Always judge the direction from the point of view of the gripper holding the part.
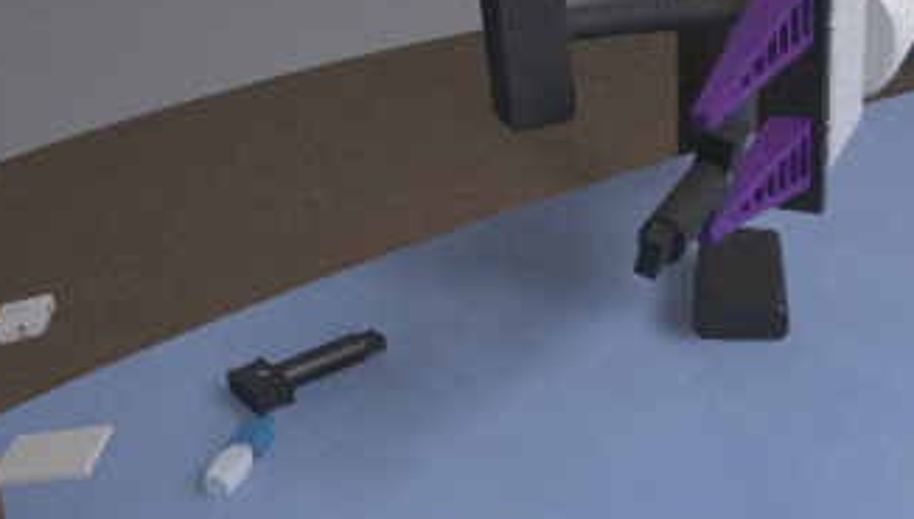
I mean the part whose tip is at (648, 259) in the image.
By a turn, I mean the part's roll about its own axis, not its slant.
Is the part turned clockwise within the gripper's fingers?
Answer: no
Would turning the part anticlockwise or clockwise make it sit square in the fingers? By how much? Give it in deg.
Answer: 17.5 degrees clockwise
